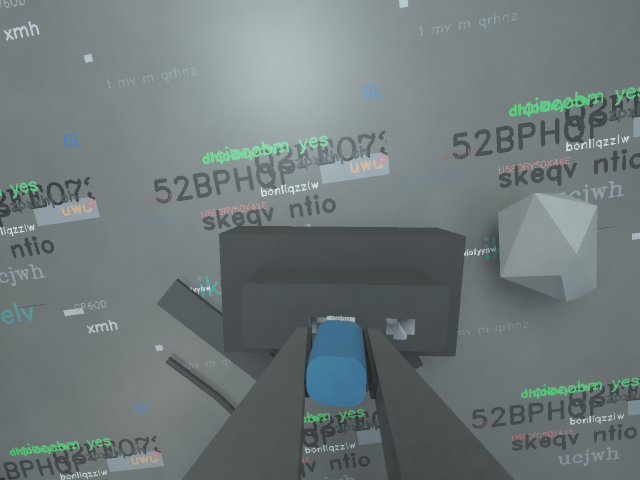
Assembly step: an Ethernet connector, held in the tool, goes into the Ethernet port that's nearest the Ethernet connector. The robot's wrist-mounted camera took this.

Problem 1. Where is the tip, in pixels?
(340, 324)

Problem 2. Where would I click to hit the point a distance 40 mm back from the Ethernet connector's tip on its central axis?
(336, 374)

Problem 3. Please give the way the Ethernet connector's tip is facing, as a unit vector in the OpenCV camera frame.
[0.12, -0.06, 0.99]

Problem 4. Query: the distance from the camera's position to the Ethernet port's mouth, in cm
13.0 cm

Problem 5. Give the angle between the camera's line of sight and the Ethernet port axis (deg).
26°

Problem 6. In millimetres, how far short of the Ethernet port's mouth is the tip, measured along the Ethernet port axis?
2 mm

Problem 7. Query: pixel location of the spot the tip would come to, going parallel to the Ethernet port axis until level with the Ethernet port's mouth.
(340, 322)

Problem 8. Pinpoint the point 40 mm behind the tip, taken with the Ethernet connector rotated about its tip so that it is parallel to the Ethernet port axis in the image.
(350, 387)

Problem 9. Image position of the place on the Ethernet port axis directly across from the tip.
(323, 327)

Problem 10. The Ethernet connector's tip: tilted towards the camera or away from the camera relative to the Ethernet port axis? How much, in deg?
away, 6°

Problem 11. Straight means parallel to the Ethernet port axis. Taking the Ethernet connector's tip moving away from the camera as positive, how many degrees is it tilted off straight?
6°

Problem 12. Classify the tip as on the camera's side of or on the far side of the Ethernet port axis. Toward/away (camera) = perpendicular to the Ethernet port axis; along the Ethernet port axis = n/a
camera's side

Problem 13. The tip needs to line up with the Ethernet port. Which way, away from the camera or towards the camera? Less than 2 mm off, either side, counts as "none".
none

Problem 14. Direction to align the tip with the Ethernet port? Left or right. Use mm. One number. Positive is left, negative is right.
8

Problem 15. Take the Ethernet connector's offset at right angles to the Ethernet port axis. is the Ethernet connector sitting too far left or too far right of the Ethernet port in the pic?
too far right

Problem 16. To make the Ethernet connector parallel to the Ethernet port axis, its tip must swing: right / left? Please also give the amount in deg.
left, 5°

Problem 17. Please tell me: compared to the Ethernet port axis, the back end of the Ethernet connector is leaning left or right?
left
